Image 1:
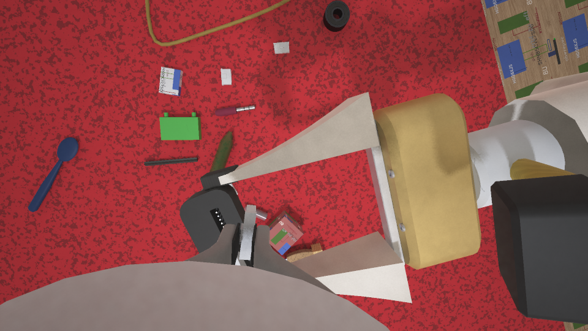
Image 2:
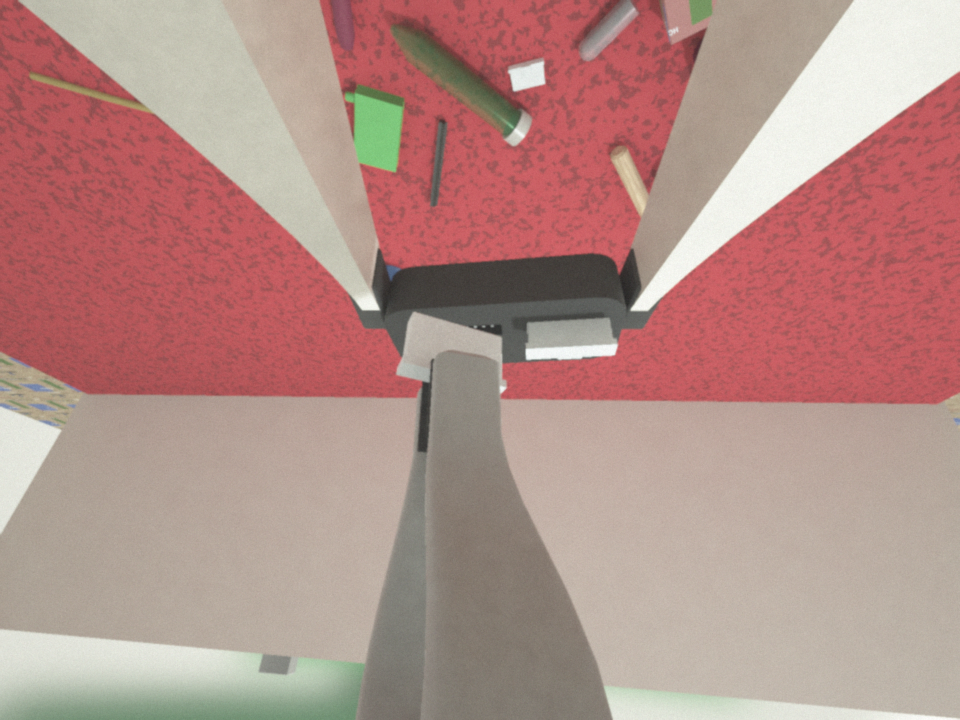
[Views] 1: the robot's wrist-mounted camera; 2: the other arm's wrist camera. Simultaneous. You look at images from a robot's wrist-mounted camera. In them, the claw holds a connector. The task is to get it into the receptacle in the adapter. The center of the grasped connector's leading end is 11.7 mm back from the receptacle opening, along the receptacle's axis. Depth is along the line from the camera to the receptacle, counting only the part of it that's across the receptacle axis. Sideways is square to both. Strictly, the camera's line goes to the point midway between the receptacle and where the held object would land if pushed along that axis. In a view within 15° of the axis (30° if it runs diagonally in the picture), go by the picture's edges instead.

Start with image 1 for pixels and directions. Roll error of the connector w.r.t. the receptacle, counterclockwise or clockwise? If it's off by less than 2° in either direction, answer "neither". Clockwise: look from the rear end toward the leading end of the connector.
clockwise
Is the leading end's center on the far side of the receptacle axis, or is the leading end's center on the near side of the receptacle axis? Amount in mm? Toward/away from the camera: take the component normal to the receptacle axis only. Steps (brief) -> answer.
Image 1: leading end at [248, 224], receptacle at [222, 226]
Image 2: leading end at [455, 329], receptacle at [462, 331]
Let g be the gap along the axis, d the offset away from image 1's camera, and s the offset to the right in image 1
s ≈ 13.9 mm
In image 1 it looks -6.2 mm out along the axis: 0.44 g + 0.89 d - 0.09 s = -6.2
In image 2 it looks -0.4 mm out along the axis: 0.82 g + 0.31 d - 0.48 s = -0.4
Solving: g = 12.0 mm, d = -11.5 mm
=> near side, 11.5 mm
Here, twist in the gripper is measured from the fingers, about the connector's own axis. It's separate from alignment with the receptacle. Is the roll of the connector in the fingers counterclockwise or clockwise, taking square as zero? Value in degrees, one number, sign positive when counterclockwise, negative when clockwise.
-5
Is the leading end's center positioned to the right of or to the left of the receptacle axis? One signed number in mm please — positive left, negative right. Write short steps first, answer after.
Leading end at [248, 224], receptacle at [222, 226]
Gap along the axis ≈ 11.7 mm
Pushed straight in, it lands at [250, 216]
Its miss has a component of 23.6 px right
Scale that way ≈ 1.69 px/mm
Offset = 23.6 / 1.69 = 14.0 mm
=> -14.0
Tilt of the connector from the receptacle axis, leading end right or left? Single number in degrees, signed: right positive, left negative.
-3
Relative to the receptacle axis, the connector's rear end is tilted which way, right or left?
right
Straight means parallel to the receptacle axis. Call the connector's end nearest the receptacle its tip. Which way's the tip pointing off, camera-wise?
Away from the camera.
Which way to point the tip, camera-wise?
Toward the camera.
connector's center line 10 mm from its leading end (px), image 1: [248, 232]
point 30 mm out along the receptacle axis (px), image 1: [209, 252]
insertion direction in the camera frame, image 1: [-0.08, -0.17, 0.98]
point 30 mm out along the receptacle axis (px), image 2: [458, 427]
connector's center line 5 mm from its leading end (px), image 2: [454, 346]
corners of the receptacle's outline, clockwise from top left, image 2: [421, 328], [501, 324], [502, 334], [425, 339]
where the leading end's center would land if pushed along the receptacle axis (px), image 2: [457, 292]
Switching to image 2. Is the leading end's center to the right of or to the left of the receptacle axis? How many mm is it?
left, 1.9 mm
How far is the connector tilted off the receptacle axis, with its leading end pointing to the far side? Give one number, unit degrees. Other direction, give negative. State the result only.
+3
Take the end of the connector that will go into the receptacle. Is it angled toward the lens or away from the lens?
Away from the lens
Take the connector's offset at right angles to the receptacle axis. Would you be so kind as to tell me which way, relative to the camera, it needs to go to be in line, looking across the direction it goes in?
Away from the camera
